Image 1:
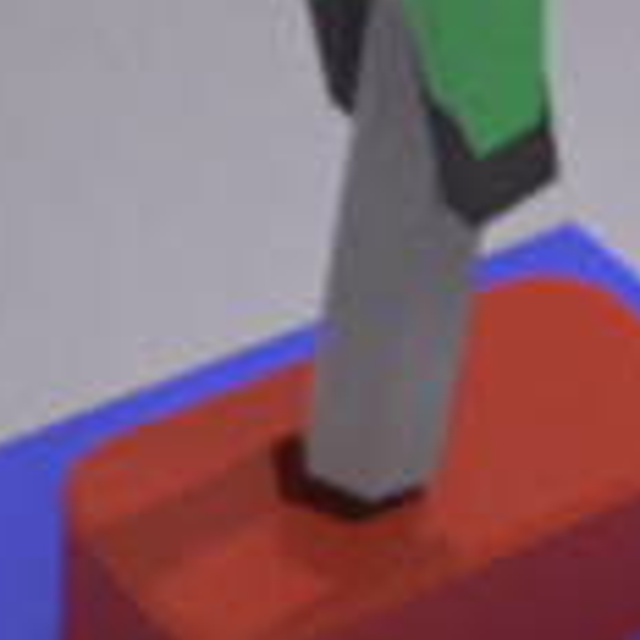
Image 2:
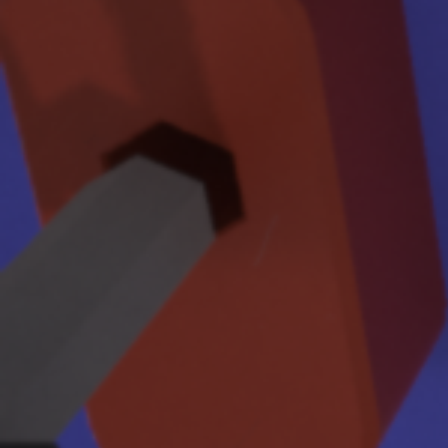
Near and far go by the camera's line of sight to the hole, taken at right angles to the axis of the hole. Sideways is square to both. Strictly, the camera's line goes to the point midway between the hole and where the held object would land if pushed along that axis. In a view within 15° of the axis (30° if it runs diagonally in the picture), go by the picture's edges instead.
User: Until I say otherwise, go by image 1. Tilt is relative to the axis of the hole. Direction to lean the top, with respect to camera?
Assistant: Toward the camera.
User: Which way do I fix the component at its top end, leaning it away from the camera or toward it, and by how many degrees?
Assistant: Toward the camera, 3°
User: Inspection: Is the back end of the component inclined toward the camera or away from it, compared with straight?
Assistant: The back end is inclined 3° away from the camera.
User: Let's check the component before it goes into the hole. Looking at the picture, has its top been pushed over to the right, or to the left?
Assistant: Right
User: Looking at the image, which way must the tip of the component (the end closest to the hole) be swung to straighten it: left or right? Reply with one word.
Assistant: right
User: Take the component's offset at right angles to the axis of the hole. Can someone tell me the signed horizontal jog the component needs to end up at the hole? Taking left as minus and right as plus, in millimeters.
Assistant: -1.8 mm
